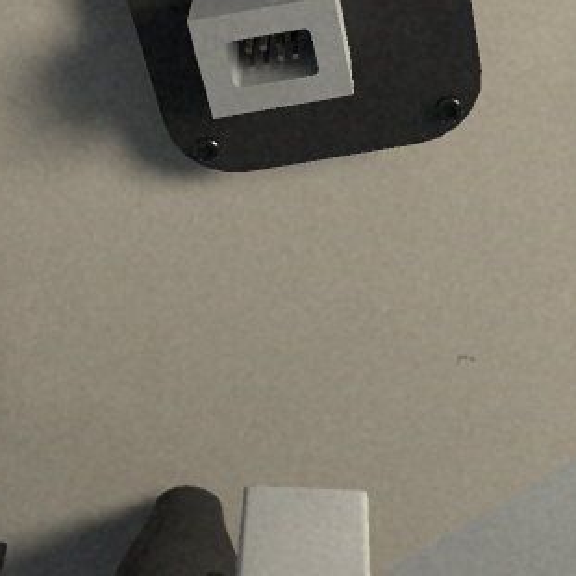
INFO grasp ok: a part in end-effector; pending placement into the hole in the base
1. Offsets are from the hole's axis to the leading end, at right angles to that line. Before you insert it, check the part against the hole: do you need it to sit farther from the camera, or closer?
Closer
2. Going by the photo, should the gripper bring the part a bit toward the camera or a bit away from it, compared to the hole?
A bit toward the camera, 18 mm.
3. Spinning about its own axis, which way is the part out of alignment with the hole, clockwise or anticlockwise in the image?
It's out clockwise.
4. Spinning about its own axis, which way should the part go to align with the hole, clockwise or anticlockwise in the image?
It should go anticlockwise.
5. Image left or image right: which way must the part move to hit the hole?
Image left
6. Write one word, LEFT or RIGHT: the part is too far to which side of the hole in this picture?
RIGHT
